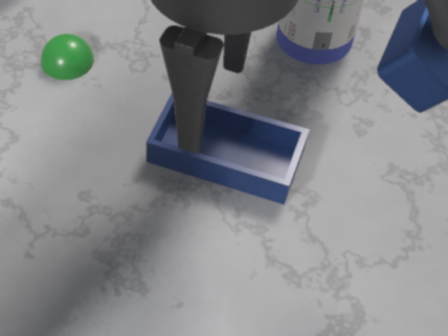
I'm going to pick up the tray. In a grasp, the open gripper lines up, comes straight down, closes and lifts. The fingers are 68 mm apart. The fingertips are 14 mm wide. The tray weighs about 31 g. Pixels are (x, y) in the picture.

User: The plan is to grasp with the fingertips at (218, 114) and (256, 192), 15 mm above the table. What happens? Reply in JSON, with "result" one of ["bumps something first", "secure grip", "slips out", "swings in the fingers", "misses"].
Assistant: {"result": "bumps something first"}
